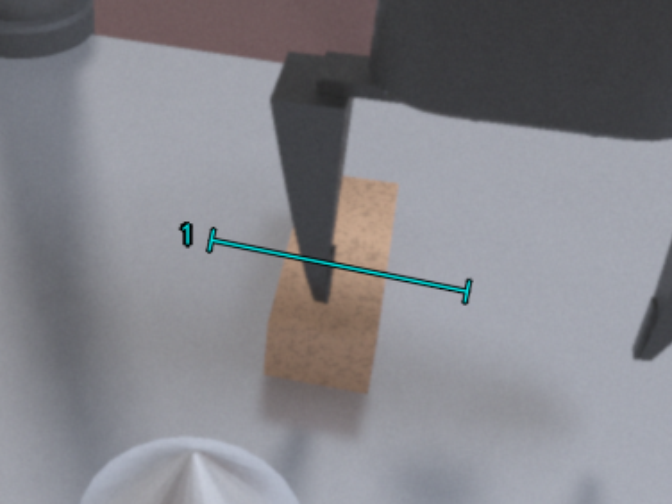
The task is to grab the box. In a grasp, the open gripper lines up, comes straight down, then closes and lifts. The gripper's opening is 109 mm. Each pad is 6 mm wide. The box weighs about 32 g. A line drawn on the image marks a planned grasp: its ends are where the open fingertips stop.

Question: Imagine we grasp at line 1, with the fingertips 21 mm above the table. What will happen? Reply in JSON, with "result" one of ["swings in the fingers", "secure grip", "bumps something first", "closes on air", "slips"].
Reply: {"result": "secure grip"}
